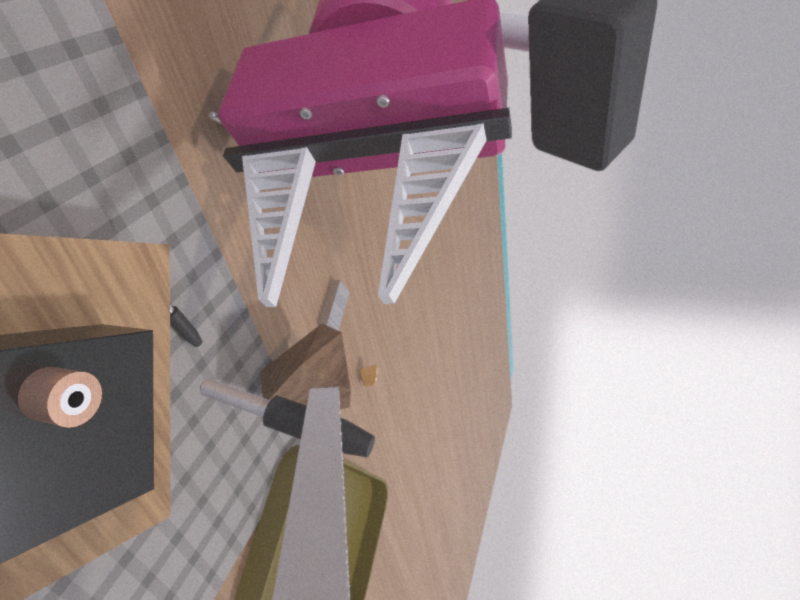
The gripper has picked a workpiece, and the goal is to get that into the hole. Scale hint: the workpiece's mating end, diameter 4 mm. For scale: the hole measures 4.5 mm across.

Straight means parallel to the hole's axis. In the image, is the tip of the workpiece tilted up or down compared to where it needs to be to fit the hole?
up
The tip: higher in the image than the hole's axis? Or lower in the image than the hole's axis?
higher
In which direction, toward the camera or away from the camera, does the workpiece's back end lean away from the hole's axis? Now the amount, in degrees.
11° away
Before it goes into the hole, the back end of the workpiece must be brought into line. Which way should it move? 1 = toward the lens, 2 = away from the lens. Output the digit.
1
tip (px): (203, 386)
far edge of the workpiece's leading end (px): (207, 386)
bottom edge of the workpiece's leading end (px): (201, 392)
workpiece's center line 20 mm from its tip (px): (279, 413)
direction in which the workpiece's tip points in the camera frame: [-0.94, -0.27, 0.22]
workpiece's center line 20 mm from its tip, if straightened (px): (275, 398)
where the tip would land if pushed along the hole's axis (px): (81, 366)
